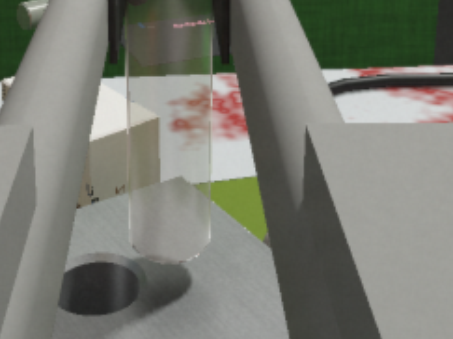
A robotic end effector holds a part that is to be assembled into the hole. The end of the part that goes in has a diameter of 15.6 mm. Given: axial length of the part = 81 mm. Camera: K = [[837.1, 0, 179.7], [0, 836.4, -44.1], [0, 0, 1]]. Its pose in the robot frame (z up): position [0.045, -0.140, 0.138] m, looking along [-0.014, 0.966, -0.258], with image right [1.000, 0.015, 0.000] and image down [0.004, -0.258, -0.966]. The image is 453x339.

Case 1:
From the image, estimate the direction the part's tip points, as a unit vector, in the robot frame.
[0.00, 0.04, -1.00]

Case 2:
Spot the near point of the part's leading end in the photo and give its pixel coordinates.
(171, 263)

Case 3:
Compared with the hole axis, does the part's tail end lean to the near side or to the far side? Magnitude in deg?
2° to the near side

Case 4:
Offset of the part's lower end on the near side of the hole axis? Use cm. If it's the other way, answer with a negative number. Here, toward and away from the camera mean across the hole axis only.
-0.25

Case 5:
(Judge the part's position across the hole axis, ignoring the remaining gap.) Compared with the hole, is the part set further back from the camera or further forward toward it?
Further back

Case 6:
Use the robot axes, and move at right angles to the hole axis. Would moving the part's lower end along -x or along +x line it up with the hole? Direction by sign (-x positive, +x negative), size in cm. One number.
1.39

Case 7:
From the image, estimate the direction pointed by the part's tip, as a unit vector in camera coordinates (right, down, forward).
[0.00, 0.96, 0.29]

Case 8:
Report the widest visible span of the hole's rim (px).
87

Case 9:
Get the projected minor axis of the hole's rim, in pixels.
54

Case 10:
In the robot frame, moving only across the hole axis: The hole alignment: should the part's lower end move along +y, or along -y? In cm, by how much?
0.36 cm -y

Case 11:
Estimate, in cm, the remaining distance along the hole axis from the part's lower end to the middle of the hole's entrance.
0.69 cm

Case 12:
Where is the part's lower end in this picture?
(169, 240)

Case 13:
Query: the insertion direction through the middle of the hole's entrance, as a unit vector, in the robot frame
[0.00, 0.00, -1.00]

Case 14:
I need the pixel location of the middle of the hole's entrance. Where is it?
(96, 282)

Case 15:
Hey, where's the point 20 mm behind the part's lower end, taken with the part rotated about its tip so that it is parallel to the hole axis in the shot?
(169, 146)

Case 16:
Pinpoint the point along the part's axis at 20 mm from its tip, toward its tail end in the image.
(169, 148)

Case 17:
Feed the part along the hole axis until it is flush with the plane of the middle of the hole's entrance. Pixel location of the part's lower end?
(169, 271)

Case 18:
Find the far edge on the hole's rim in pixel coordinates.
(98, 256)
